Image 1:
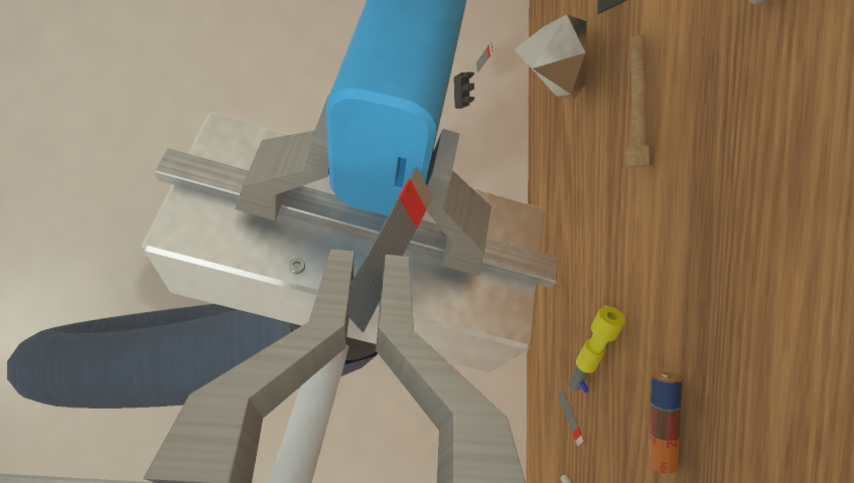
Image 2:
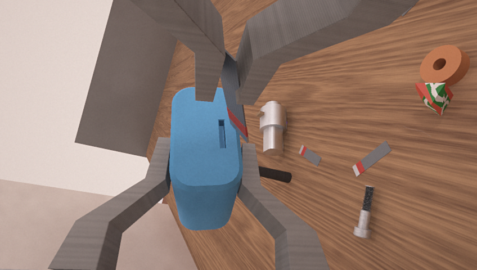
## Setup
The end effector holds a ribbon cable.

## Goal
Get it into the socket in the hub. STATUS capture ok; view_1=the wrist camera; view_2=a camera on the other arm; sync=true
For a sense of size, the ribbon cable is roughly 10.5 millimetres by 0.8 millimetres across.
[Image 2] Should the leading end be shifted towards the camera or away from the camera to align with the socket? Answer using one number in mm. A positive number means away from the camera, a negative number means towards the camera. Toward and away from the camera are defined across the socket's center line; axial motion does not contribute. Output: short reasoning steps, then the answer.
Image 2: leading end at (239, 132), socket at (222, 133)
Image 1: leading end at (424, 182), socket at (400, 174)
Let g be the gap along the axis, d the offset away from image 2's camera, and s the offset to the right in image 2
s ≈ 5.9 mm
In image 2 it looks 0.9 mm out along the axis: 0.54 g + 0.84 d - 0.04 s = 0.9
In image 1 it looks 0.6 mm out along the axis: 0.8 g - 0.6 d + 0.08 s = 0.6
Solving: g = 0.8 mm, d = 0.8 mm
So: -0.8
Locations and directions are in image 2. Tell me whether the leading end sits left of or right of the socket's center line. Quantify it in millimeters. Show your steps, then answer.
Leading end at (239, 132), socket at (222, 133)
Gap along the axis ≈ 0.8 mm
Pushed straight in, it lands at (239, 133)
Its miss has a component of 16.6 px right
Scale that way ≈ 2.81 px/mm
Offset = 16.6 / 2.81 = 5.9 mm
So: Right, 5.9 mm
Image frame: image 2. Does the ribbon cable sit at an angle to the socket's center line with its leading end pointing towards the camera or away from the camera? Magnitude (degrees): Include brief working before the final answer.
Leading end at (239, 132)
30 mm back along its center line: (228, 73)
If it were straight, that would be at (251, 72)
The difference has a component of 3.3 px towards the camera
At about 2.71 px/mm, that's 3.3 / 2.71 = 1.2 mm
Its back end leans asin(1.2 / 30) = 2° that way, so its leading end points away from the camera
So: Away, 2°
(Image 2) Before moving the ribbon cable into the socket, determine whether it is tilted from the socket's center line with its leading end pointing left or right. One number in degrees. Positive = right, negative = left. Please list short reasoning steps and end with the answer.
Leading end at (239, 132)
30 mm back along its center line: (228, 73)
If it were straight, that would be at (251, 72)
The difference has a component of 23.0 px left
At about 3.75 px/mm, that's 23.0 / 3.75 = 6.1 mm
Its back end leans asin(6.1 / 30) = 12° that way, so its leading end points right
So: +12
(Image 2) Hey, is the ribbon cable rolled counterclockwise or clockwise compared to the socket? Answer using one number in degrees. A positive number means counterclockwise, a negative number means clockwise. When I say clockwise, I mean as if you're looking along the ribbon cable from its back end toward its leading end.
+30
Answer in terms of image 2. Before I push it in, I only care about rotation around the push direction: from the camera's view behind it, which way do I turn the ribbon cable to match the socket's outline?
Clockwise
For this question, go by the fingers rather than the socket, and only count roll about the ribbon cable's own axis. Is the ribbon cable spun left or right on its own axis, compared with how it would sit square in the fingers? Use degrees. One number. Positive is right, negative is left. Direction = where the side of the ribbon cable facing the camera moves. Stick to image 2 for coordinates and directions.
+30
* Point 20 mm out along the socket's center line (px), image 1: (381, 244)
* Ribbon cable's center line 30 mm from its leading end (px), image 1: (369, 285)
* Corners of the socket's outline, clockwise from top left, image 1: (398, 157), (406, 159), (402, 188), (394, 187)
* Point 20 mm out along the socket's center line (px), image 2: (226, 97)
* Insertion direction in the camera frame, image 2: [-0.11, 0.53, 0.84]
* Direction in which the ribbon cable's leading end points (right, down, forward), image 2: [0.10, 0.52, 0.85]
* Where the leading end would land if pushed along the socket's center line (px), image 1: (424, 180)
